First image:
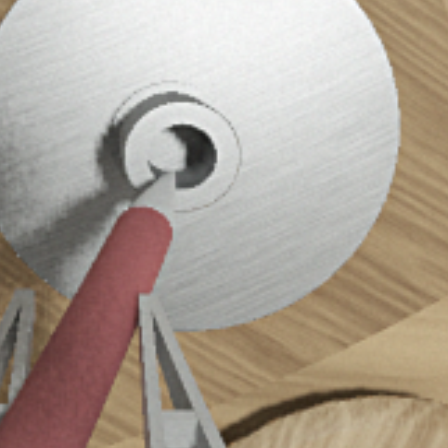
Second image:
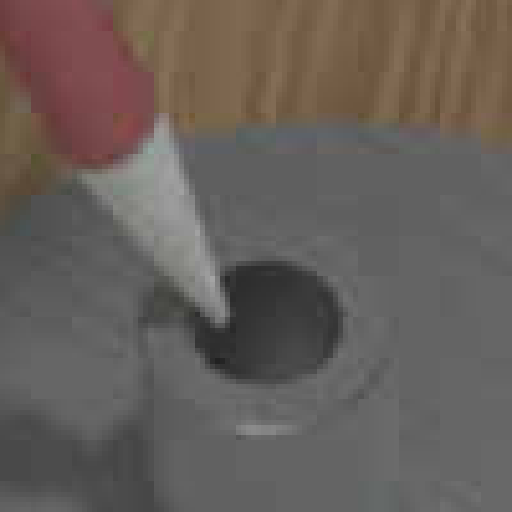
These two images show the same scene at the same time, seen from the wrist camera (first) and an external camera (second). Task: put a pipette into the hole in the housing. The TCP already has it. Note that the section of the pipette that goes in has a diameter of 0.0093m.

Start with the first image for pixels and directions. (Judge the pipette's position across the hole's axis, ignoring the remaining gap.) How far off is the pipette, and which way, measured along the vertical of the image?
3.3 mm toward the bottom
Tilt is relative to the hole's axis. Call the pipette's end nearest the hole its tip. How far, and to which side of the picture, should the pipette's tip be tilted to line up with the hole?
14° to the left
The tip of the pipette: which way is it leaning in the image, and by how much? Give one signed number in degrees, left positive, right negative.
-14°
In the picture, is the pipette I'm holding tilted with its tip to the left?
No
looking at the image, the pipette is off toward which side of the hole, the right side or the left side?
the left side
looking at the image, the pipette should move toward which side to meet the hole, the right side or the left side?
the right side
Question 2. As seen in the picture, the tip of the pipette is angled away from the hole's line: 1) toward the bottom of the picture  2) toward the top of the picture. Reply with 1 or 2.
2
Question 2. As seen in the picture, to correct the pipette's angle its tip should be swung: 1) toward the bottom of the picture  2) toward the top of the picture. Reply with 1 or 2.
1
